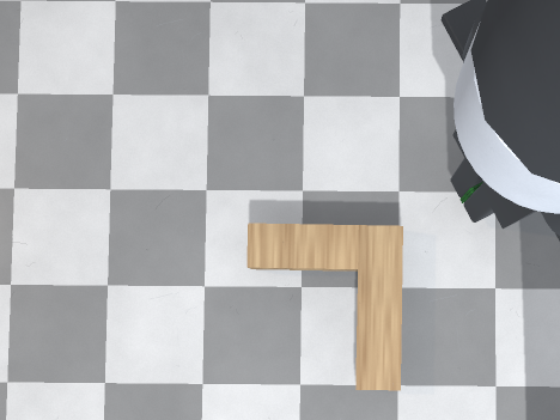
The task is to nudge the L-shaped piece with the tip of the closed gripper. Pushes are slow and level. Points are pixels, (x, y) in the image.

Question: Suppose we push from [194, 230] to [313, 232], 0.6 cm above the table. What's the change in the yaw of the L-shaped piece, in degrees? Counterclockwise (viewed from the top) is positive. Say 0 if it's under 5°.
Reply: -19
